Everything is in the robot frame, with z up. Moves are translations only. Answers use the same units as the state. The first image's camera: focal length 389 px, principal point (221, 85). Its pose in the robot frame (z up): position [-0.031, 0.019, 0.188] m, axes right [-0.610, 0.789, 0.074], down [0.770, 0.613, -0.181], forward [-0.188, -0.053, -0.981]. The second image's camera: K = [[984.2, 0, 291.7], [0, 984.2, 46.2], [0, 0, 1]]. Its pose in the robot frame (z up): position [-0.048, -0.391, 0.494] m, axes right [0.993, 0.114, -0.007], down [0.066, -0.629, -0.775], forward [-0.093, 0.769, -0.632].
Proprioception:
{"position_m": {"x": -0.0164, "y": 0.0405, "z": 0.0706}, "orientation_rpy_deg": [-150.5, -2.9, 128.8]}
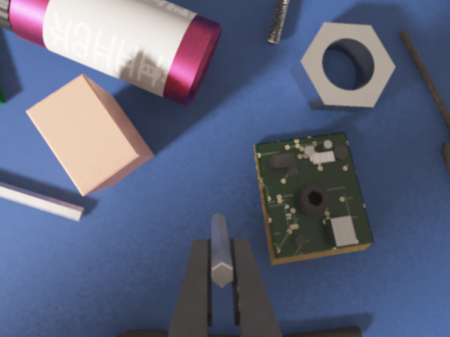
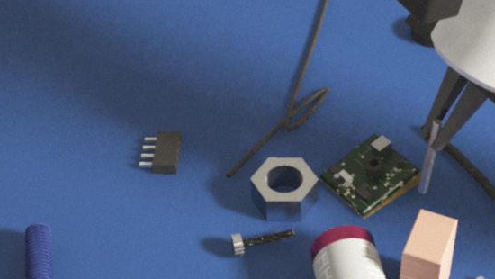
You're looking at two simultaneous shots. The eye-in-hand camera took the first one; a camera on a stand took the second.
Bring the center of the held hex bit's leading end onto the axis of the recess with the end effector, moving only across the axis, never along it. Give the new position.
{"x": -0.0492, "y": 0.0687, "z": 0.0701}
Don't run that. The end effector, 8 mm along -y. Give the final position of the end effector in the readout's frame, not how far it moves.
{"x": -0.0164, "y": 0.0325, "z": 0.0706}
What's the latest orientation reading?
[-150.5, -2.9, 128.8]
